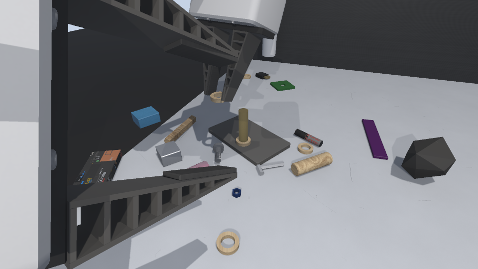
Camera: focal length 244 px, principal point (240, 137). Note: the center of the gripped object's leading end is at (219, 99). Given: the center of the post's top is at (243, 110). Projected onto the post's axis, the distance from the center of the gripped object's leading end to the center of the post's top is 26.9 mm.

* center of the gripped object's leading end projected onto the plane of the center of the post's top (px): (220, 118)
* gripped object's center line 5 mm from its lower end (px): (219, 95)

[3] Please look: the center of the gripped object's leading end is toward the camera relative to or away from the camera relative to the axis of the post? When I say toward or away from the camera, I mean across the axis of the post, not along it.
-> toward

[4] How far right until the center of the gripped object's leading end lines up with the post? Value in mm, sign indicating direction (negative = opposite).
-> 30

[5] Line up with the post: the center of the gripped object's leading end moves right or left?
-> right
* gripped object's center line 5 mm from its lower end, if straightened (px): (219, 95)
